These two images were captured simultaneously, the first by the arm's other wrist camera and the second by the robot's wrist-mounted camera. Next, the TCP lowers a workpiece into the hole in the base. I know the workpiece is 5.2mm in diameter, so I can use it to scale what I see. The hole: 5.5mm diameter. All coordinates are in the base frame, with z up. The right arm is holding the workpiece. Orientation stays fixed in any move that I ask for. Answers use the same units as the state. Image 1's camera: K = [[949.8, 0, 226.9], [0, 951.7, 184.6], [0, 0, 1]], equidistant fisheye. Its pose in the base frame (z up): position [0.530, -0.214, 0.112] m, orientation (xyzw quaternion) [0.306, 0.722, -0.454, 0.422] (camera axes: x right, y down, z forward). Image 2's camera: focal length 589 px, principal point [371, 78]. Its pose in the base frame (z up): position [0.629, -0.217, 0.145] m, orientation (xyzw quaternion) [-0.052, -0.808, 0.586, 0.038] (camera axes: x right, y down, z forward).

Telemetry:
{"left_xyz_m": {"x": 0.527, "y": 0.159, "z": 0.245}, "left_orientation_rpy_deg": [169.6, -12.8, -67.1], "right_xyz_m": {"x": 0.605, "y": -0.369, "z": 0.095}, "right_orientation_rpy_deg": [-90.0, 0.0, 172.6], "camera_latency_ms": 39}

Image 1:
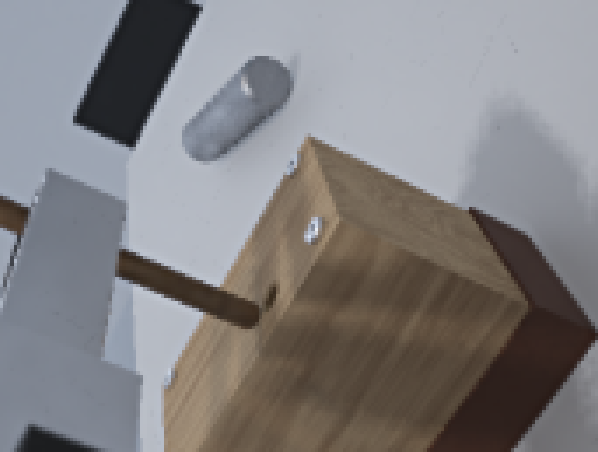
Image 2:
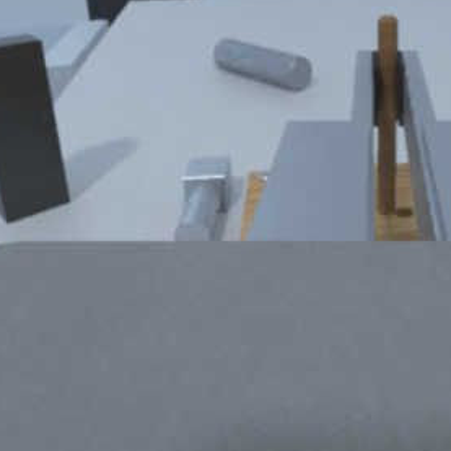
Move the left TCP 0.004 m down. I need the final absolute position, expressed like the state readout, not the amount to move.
{"x": 0.527, "y": 0.159, "z": 0.241}
